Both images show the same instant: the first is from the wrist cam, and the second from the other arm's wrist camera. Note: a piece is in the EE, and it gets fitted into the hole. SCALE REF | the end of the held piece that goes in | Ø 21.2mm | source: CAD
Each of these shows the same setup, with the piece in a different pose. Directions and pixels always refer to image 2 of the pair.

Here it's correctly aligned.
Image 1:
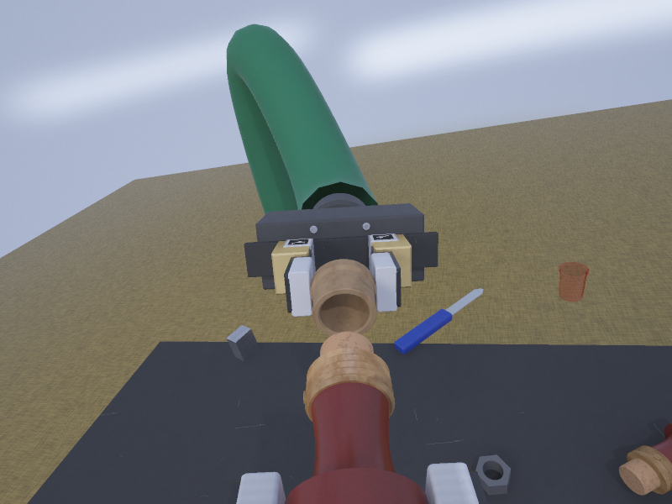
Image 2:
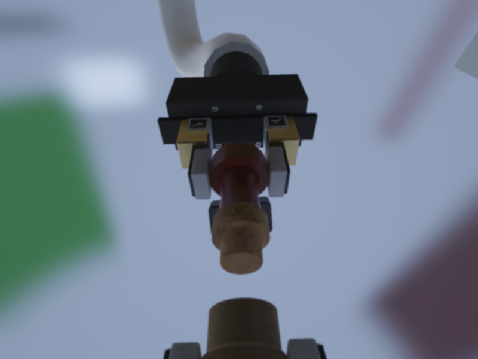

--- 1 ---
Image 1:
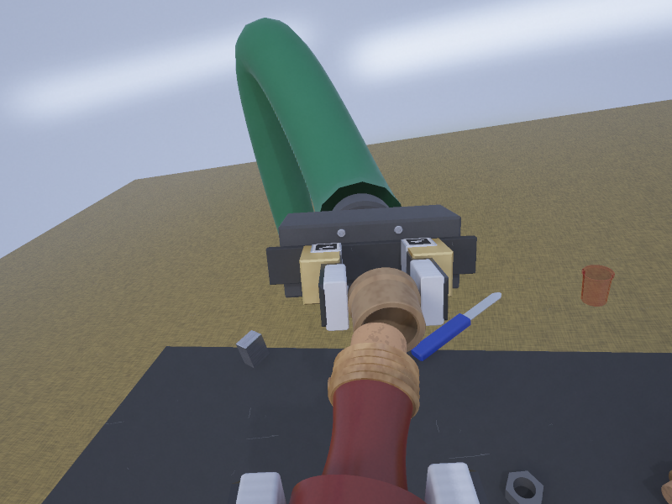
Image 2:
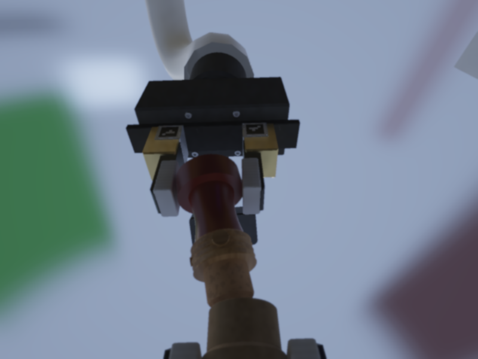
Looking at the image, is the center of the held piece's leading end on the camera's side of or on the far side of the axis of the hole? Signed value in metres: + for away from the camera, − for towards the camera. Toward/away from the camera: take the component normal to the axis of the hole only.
0.000

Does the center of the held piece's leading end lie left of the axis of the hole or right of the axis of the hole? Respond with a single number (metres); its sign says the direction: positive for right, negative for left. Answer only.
-0.005

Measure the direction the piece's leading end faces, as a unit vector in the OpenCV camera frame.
[0.21, 0.74, -0.64]

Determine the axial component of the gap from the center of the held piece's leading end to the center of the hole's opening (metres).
0.005 m

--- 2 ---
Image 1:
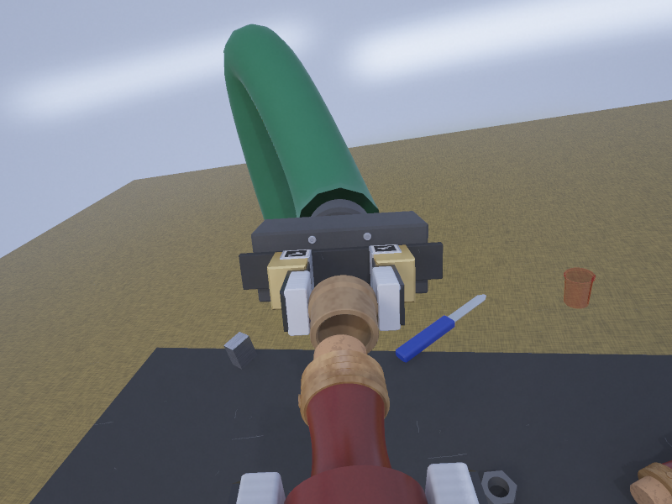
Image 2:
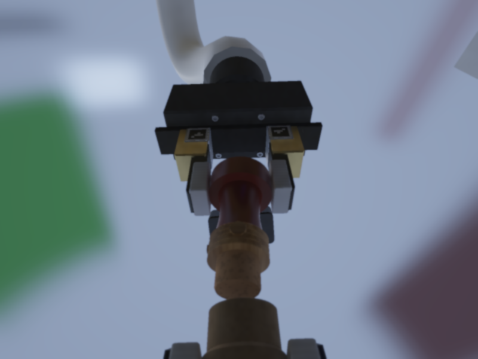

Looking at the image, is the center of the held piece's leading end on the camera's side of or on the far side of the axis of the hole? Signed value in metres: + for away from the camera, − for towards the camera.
-0.001

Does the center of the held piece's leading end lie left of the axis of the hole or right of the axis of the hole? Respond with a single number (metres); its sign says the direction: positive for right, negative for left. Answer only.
-0.002

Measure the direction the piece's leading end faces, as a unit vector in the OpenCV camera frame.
[-0.02, 0.66, -0.75]

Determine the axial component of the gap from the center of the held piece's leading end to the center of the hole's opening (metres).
0.008 m

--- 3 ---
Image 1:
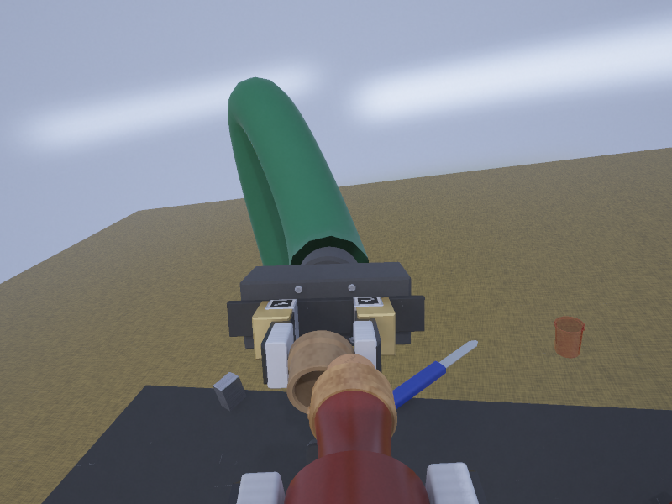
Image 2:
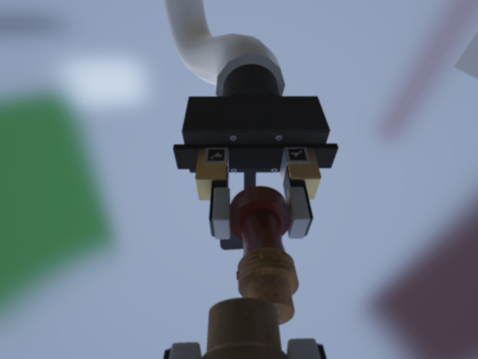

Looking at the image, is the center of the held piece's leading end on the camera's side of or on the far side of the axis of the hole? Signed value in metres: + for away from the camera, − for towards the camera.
+0.012

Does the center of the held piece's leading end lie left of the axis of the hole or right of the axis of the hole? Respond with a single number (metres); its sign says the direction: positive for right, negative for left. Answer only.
+0.013

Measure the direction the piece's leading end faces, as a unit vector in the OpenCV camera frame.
[0.03, 0.58, -0.81]

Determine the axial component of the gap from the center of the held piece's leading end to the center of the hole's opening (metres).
0.002 m

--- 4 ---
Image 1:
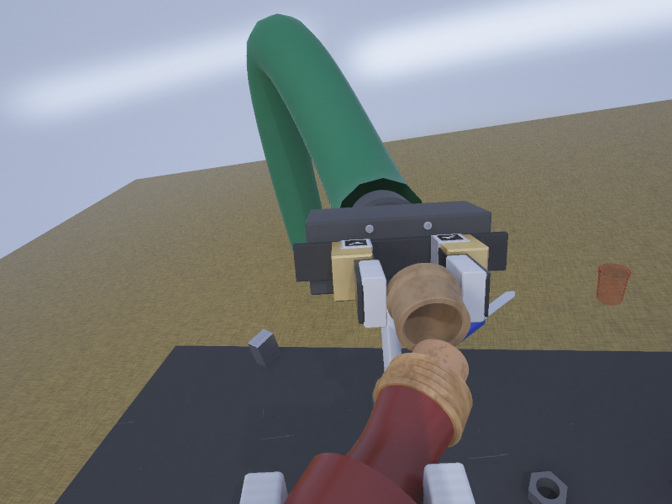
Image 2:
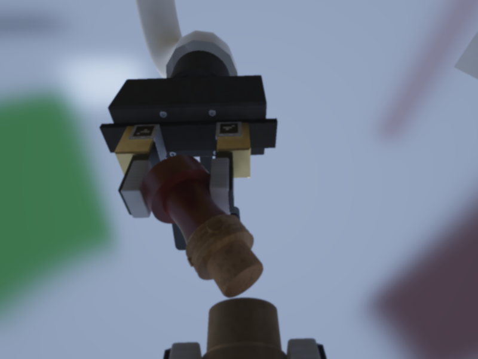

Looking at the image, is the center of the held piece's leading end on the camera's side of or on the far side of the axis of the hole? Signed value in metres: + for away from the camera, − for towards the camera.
-0.008

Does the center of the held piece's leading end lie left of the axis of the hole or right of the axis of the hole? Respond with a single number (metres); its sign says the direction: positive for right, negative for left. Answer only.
+0.001

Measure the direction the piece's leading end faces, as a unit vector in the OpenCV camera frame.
[0.55, 0.57, -0.60]

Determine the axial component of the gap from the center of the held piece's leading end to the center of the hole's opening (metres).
0.009 m
